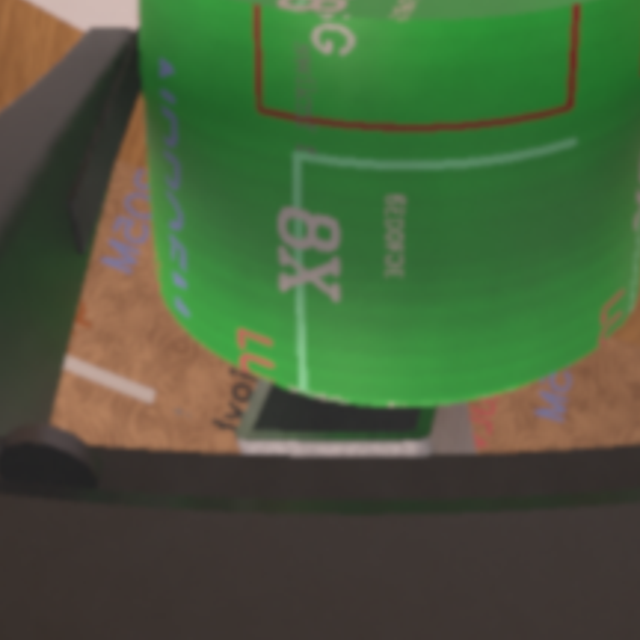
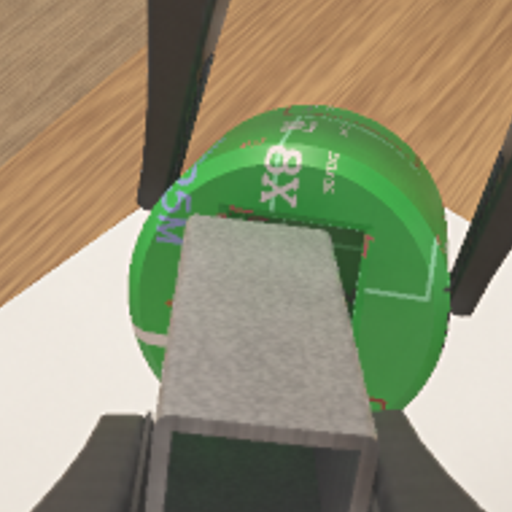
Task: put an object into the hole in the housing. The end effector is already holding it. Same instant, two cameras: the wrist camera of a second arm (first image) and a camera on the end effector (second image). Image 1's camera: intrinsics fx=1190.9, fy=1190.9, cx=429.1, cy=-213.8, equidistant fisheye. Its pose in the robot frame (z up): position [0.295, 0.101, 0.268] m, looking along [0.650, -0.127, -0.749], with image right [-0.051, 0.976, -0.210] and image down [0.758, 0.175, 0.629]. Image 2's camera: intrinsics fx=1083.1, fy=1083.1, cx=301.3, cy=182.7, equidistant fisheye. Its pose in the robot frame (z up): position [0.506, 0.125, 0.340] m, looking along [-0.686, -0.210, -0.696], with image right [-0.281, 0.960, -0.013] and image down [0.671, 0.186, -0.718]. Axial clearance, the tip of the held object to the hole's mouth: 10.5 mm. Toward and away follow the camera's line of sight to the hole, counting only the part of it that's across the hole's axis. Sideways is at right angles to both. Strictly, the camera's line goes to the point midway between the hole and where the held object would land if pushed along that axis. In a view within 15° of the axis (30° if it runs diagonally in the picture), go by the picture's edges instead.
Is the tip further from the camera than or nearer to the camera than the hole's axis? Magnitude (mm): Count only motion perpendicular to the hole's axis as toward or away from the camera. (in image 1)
Nearer, 1.8 mm
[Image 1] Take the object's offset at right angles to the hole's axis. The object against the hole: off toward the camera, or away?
toward the camera
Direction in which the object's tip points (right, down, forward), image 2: [-0.05, -0.27, 0.96]
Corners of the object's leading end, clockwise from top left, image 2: [187, 213], [332, 231], [311, 362], [172, 346]
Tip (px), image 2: [250, 290]
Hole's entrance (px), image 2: [287, 288]
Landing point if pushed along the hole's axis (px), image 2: [262, 267]
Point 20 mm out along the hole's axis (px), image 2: [267, 337]
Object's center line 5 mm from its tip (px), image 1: [357, 417]
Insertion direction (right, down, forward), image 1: [0.02, -0.99, -0.16]
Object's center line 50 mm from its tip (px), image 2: [254, 478]
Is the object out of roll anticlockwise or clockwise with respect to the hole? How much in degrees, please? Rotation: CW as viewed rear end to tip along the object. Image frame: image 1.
Clockwise, 1°
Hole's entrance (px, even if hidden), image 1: [393, 291]
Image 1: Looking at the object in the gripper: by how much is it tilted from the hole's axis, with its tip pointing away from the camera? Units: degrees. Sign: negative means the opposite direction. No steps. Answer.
1
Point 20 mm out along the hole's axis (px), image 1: [392, 438]
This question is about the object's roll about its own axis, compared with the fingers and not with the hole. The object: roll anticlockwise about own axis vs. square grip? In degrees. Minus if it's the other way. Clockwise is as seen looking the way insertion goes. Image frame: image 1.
-8
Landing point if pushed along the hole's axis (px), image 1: [347, 300]
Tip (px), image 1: [348, 382]
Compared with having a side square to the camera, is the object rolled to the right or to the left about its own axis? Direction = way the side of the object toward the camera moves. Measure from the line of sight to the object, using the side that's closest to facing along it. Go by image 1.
Left
